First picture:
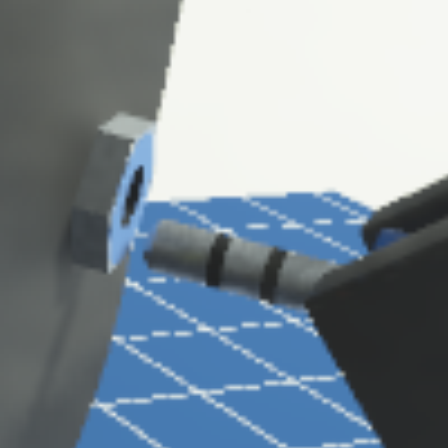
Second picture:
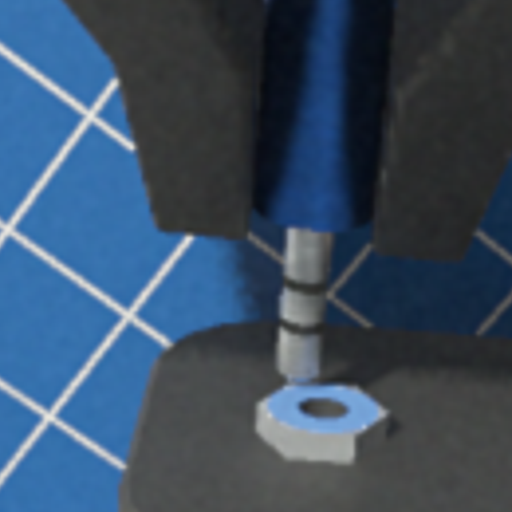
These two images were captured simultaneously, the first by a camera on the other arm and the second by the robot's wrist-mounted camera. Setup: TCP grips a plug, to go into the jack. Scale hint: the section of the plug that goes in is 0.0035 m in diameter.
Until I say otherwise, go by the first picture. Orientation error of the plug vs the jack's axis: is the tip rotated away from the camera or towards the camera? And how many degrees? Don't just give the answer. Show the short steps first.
If it were straight, the plug would be seen about 79° from end-on
It's seen about 77° from end-on
Its rear end leans 79 - 77 = 2° towards the camera, so its tip points away from the camera
So: Away, 2°
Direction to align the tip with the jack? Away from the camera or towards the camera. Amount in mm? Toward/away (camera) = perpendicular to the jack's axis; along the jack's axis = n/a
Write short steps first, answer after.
The first picture: tip at (150, 242), jack at (132, 197)
The second picture: tip at (297, 374), jack at (323, 408)
Let g be the gap along the axis, d the offset away from the first picture's camera, and s the offset downward in the first picture
s ≈ 2.5 mm
In the first picture it looks 1.9 mm out along the axis: 0.98 g + 0.2 d = 1.9
In the second picture it looks -2.2 mm across the axis (right is positive): -0.95 d + 0.3 s = -2.2
Solving: g = 1.3 mm, d = 3.1 mm
So: Towards, 3.1 mm
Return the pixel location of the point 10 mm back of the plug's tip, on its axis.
(303, 283)
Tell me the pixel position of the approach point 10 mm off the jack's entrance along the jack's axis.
(287, 240)
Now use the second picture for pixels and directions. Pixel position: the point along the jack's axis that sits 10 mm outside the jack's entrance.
(331, 289)
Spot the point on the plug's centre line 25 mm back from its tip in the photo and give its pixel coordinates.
(325, 65)
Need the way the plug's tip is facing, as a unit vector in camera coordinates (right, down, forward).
[-0.11, 0.84, 0.53]
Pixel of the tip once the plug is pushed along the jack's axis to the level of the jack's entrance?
(296, 389)
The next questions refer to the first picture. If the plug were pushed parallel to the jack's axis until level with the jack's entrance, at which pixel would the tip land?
(131, 237)
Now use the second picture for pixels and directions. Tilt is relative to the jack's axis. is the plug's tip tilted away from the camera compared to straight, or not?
yes
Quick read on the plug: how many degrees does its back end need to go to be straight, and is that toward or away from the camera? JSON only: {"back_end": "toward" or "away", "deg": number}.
{"back_end": "away", "deg": 2}
